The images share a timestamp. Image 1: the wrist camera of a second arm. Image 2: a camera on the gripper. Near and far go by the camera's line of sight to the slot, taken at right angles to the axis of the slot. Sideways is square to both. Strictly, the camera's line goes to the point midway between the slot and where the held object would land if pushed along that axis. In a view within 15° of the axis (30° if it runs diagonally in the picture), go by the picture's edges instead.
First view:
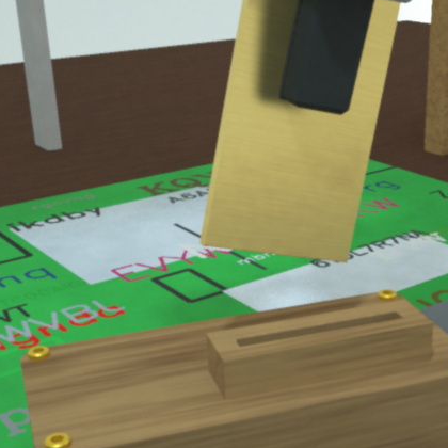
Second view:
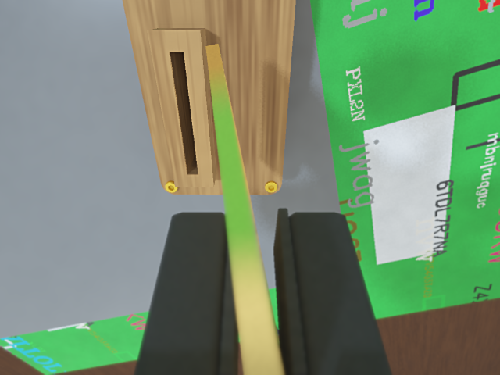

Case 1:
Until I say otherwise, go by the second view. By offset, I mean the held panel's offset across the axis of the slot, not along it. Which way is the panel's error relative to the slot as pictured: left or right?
Right
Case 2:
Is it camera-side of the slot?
Yes.
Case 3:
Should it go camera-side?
No.
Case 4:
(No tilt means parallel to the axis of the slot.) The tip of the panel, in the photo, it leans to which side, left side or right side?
left
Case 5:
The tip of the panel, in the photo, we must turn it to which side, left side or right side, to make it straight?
right
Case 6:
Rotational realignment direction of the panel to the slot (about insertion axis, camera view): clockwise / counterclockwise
clockwise
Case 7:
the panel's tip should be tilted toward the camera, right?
no
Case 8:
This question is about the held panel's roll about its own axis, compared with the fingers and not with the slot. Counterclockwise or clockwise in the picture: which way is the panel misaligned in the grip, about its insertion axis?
counterclockwise
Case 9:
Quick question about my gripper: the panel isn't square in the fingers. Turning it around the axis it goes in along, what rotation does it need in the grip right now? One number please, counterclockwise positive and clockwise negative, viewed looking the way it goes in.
-7°
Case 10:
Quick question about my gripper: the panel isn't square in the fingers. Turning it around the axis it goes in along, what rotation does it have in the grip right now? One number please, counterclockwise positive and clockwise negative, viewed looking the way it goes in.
7°
